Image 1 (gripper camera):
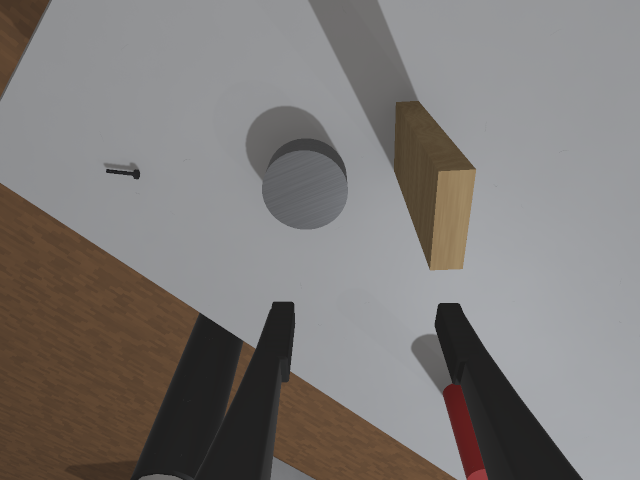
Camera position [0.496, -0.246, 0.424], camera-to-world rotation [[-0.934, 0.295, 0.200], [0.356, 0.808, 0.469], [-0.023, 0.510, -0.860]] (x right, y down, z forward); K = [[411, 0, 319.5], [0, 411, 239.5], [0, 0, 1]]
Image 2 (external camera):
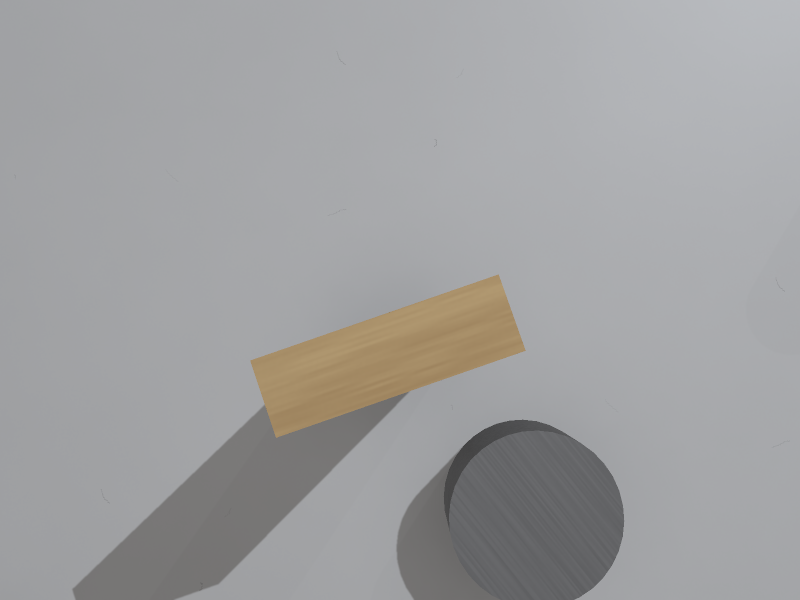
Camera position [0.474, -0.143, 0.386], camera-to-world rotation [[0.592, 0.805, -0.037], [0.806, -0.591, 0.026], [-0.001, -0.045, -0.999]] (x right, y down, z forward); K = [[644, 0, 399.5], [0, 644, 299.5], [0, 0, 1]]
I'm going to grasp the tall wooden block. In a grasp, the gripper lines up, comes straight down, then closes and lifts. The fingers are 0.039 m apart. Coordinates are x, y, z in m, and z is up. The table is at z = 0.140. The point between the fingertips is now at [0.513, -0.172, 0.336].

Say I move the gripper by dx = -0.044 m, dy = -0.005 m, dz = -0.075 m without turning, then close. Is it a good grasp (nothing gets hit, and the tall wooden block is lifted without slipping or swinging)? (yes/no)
no
